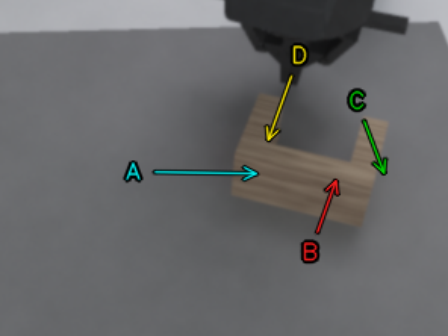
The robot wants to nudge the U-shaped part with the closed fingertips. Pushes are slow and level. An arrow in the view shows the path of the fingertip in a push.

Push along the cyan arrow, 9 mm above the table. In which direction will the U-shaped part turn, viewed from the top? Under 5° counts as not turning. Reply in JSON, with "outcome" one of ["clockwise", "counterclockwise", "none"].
{"outcome": "none"}
